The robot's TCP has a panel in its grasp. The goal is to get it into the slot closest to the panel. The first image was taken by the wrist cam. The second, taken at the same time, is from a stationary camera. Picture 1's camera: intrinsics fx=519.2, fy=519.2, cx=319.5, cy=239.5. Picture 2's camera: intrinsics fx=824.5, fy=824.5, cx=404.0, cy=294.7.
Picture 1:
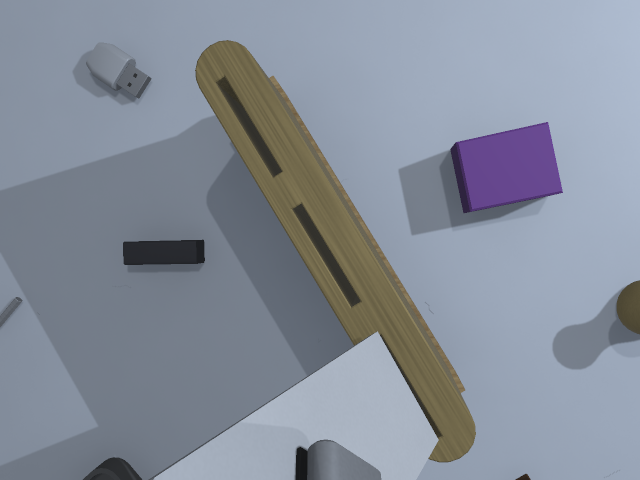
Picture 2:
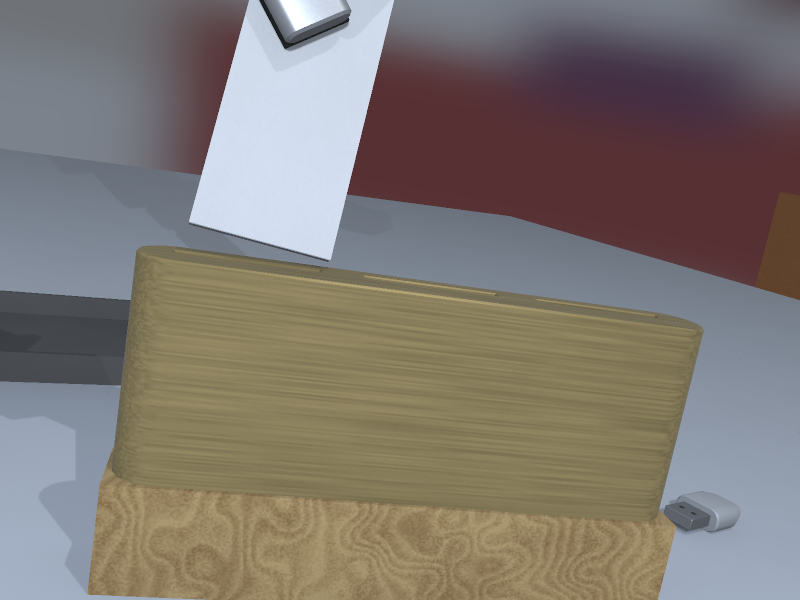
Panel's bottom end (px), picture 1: (403, 386)
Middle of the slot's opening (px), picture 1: (406, 388)
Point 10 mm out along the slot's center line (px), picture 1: (407, 397)
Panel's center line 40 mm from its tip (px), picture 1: (353, 440)
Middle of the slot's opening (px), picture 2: (248, 261)
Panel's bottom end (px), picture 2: (260, 242)
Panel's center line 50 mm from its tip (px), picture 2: (307, 59)
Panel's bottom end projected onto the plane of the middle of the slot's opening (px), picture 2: (257, 262)
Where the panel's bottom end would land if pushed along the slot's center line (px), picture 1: (402, 381)

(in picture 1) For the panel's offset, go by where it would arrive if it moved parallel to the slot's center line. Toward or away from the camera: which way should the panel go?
Away from the camera

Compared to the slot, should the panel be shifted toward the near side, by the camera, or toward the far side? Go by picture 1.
Toward the far side, 2.1 mm.

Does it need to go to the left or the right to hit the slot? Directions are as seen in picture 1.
right

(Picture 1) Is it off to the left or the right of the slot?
left

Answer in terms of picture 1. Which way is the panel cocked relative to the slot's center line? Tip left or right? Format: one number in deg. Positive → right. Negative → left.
19.2

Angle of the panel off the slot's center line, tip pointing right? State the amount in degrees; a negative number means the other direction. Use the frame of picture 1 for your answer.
19.2

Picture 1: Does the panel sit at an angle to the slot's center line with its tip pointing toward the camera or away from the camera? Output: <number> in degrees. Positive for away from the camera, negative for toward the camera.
-0.5

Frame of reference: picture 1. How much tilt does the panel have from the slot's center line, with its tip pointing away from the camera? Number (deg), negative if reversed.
-0.5
